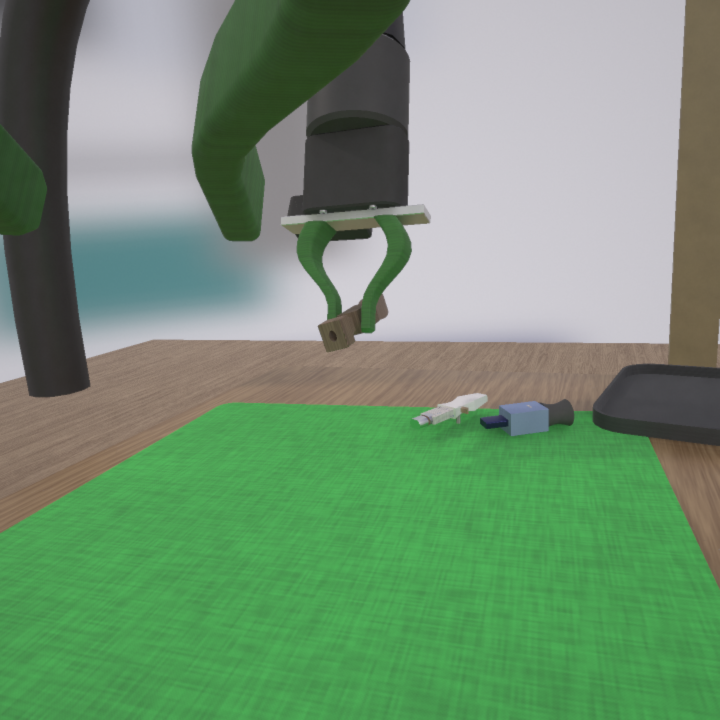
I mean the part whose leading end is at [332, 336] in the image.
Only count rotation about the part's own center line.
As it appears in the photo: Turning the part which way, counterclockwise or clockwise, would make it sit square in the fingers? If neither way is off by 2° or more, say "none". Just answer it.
Clockwise

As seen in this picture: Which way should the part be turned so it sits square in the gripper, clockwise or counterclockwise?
Clockwise

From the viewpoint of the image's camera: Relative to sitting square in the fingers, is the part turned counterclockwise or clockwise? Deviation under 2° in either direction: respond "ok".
Counterclockwise
